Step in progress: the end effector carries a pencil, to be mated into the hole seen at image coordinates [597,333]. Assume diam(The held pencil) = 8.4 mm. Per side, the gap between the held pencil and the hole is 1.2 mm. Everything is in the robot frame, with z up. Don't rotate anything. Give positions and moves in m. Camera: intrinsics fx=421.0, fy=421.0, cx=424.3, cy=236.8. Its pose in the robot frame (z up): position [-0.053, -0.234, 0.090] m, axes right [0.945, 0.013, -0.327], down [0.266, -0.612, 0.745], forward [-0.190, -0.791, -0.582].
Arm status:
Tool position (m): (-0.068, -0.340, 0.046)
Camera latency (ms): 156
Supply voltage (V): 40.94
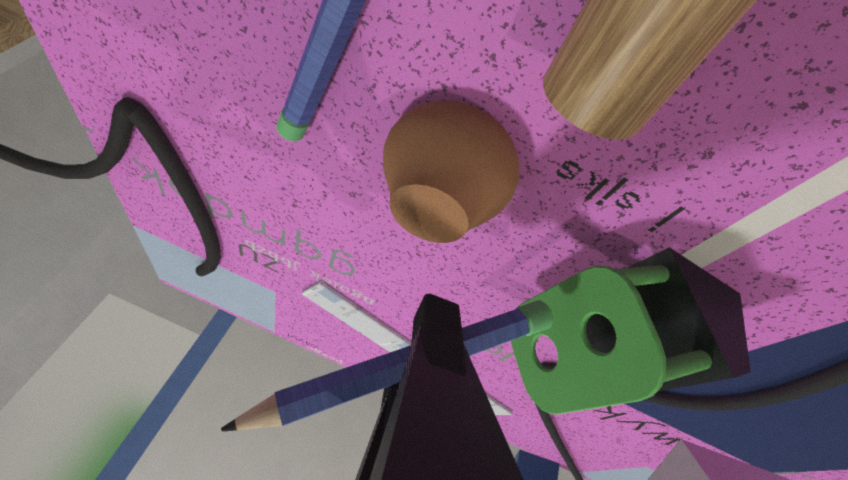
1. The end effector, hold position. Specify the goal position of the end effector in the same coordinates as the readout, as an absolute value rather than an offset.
(-0.068, -0.340, 0.046)

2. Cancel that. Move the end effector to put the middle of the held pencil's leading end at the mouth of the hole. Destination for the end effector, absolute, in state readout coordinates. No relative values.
(-0.054, -0.338, 0.049)
